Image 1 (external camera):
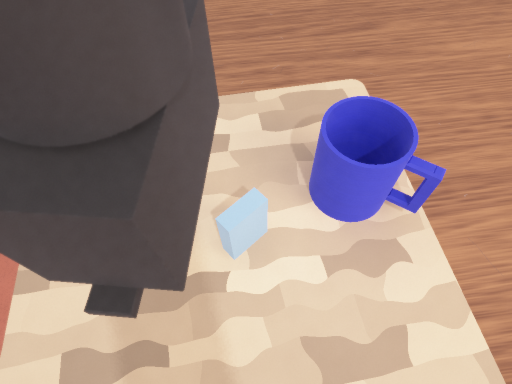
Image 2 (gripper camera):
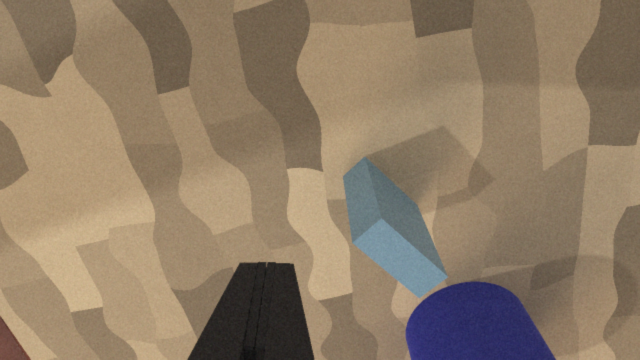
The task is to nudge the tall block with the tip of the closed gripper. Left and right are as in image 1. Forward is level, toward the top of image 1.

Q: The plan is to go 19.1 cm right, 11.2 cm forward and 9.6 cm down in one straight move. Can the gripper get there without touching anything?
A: No
